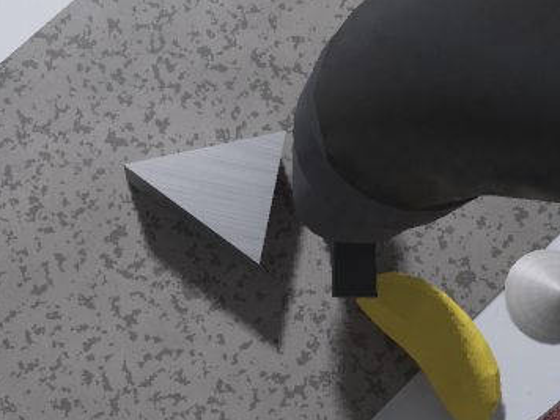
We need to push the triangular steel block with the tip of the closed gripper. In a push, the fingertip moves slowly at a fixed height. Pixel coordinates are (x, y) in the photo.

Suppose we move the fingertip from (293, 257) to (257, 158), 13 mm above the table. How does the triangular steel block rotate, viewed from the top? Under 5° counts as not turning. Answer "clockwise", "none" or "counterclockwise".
counterclockwise
